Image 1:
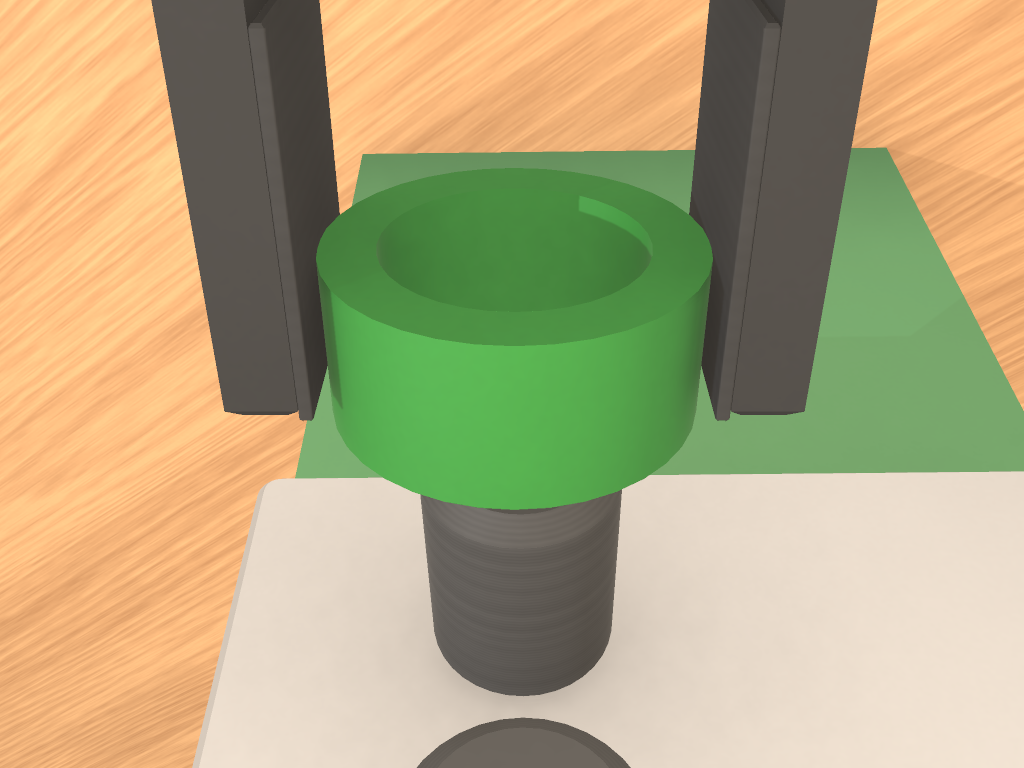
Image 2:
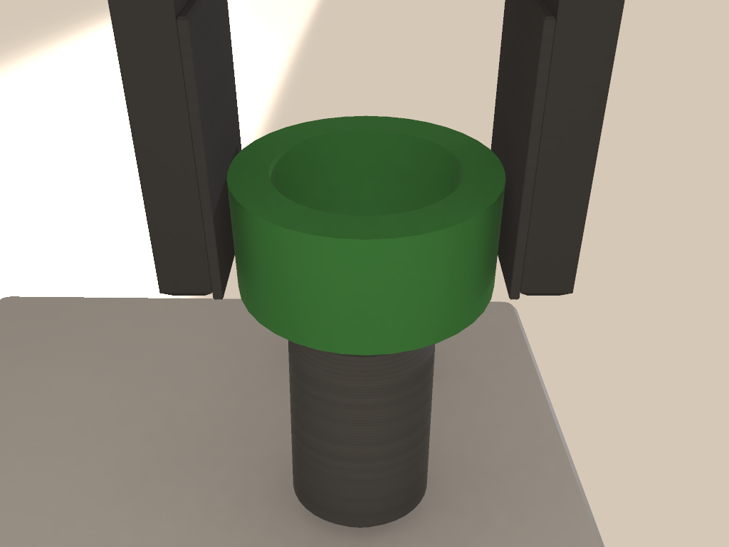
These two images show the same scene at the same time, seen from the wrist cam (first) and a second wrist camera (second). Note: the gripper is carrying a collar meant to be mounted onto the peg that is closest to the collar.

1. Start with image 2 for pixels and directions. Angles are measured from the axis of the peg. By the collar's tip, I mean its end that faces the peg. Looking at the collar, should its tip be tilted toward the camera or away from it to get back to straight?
toward
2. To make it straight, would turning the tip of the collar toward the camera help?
Yes
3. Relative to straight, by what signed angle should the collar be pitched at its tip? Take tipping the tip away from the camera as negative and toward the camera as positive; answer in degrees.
+8°
